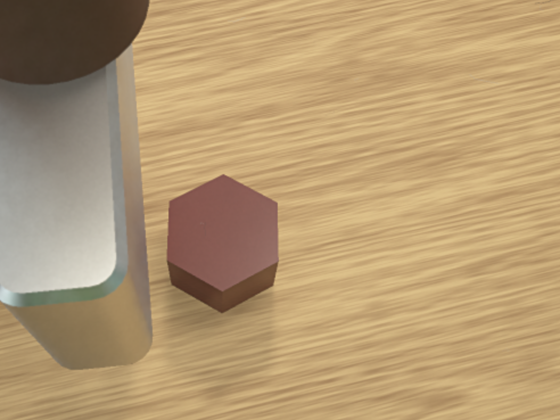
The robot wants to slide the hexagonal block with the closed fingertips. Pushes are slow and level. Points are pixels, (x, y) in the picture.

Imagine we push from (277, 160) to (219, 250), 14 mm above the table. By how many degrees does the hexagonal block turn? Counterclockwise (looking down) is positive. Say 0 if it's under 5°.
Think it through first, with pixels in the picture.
In the picture, it goes mostly down.
The center of mass is at (222, 244).
The push's line passes through the center of mass.
Pushing down, through the center of mass, slides it with almost no turn.
Answer: 0
